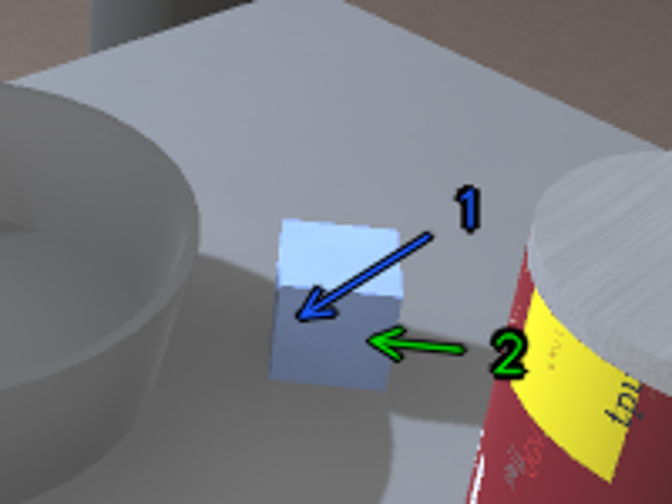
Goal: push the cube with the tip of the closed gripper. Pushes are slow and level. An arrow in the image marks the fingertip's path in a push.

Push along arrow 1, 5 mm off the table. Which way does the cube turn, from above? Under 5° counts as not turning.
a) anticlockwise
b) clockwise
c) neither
a

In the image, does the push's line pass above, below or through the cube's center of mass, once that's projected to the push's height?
Above it

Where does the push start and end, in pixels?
From (428, 236) to (302, 315)
